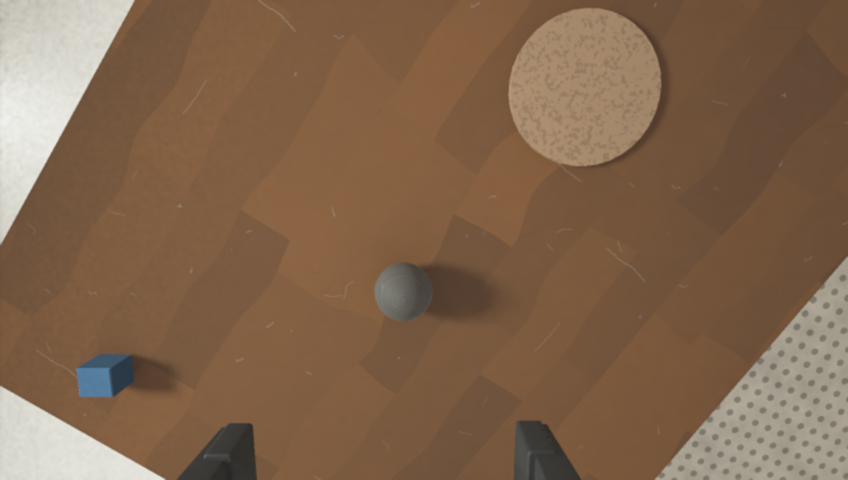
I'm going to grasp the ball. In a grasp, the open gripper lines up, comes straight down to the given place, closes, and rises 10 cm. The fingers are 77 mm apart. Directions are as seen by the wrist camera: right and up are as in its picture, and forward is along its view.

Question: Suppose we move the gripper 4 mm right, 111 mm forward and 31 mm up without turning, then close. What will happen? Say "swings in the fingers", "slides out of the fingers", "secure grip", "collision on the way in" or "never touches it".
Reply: slides out of the fingers

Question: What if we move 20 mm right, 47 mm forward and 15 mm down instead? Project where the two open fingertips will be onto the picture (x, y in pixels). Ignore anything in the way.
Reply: (350, 438) and (539, 436)

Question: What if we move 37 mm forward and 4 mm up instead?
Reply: (293, 400) and (494, 399)
